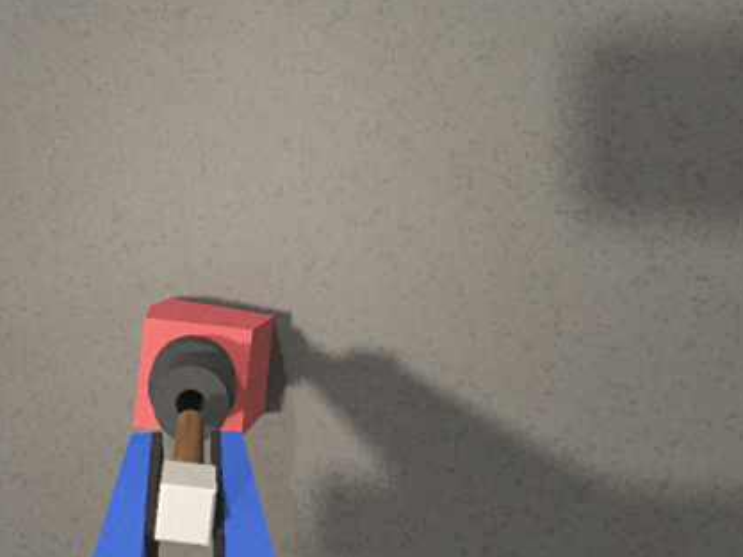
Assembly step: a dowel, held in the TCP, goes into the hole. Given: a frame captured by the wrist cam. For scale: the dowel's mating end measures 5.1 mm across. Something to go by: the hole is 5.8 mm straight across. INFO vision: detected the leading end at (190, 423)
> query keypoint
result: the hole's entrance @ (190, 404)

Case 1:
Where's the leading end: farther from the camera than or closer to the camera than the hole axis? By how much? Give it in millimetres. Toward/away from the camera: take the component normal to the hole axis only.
Farther, 2 mm

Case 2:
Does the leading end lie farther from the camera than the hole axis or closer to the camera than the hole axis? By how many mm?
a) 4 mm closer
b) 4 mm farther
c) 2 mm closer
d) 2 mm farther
d

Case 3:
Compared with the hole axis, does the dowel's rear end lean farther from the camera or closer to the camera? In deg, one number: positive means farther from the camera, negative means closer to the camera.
1

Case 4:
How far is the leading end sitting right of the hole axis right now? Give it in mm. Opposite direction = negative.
0

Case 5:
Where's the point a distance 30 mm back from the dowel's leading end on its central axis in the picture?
(187, 488)

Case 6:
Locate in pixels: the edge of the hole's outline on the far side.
(189, 419)

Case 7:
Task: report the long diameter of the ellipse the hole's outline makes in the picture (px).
29 px

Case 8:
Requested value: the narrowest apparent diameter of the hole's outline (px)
29 px

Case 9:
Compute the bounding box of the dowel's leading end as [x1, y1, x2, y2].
[177, 409, 203, 436]

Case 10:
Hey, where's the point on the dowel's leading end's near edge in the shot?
(191, 409)

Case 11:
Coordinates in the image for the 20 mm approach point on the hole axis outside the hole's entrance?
(188, 438)

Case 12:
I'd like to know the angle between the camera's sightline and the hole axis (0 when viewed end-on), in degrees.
16°

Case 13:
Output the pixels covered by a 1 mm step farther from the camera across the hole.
5.0

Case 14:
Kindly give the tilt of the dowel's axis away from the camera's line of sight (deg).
19°

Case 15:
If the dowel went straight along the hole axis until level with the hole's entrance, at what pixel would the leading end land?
(191, 413)
